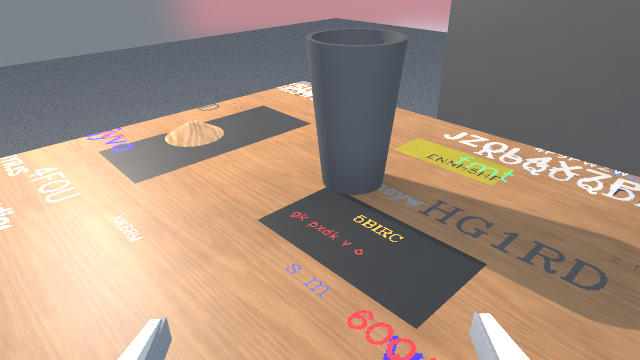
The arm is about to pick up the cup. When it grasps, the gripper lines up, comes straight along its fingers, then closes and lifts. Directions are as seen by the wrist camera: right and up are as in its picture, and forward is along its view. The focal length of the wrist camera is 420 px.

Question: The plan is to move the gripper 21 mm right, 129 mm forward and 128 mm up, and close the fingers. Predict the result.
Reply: It's held firmly, and lifts cleanly.

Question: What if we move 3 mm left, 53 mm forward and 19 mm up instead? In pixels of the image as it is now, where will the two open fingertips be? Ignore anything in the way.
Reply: (207, 238) and (419, 234)

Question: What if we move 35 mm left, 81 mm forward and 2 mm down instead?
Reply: (156, 273) and (339, 270)

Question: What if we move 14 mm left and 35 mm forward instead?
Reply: (164, 295) and (400, 292)

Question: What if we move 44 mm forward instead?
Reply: (208, 289) and (432, 285)

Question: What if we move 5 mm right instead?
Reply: (186, 328) and (487, 323)

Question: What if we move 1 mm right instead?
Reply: (173, 327) and (475, 323)
